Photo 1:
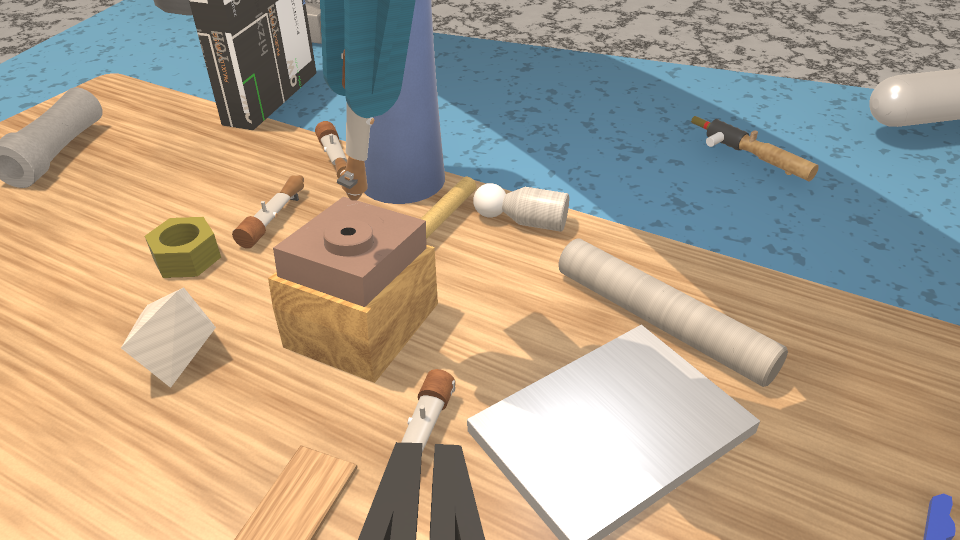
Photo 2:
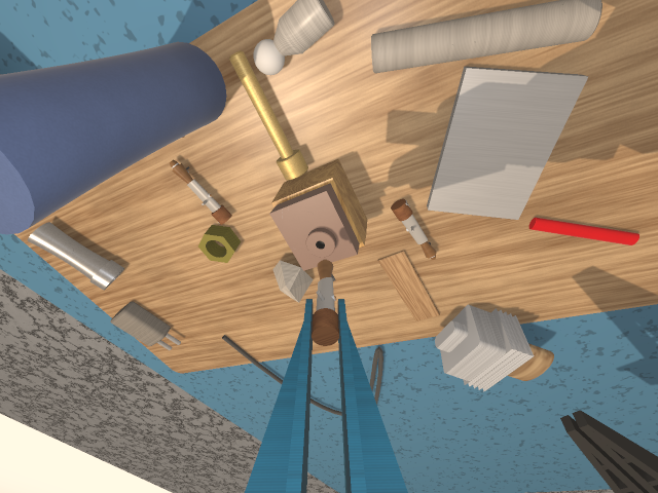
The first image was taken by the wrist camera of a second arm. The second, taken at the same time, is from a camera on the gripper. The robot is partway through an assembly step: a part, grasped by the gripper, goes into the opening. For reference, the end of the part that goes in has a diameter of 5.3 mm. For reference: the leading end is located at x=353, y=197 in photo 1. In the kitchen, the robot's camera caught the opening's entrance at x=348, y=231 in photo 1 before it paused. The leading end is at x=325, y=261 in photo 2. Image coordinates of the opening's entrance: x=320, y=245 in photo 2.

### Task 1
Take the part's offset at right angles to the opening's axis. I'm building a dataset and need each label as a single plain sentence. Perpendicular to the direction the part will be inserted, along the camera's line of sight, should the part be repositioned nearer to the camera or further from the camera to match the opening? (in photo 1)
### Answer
It should be repositioned further from the camera.
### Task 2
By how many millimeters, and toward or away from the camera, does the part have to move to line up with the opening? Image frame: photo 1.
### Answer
5 mm away from the camera.
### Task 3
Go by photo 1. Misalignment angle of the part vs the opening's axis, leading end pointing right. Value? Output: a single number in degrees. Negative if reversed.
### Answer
-6
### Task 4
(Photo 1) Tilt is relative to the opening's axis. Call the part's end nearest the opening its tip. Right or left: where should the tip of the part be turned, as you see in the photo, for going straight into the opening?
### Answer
right
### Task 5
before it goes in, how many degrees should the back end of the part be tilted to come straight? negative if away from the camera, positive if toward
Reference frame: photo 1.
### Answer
-10°
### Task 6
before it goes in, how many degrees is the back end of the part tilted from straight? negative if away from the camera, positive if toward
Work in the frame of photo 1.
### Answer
+10°
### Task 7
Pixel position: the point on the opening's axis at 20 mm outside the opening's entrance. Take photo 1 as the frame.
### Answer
x=344, y=180
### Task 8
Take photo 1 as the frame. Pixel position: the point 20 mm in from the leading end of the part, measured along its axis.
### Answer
x=356, y=147
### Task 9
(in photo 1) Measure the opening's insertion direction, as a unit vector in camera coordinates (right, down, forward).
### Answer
[-0.04, 0.81, 0.58]
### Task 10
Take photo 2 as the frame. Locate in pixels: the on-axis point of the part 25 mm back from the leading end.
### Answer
x=325, y=291
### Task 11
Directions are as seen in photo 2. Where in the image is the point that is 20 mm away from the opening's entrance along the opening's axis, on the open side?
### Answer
x=312, y=264
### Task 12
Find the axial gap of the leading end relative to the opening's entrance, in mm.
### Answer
16
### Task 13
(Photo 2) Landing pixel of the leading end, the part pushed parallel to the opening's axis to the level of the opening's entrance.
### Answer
x=330, y=246
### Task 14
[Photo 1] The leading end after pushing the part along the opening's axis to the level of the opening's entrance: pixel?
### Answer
x=356, y=239
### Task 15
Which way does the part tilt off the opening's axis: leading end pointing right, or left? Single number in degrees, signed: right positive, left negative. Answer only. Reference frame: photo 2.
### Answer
-10
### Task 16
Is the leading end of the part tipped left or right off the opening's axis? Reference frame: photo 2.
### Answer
Left
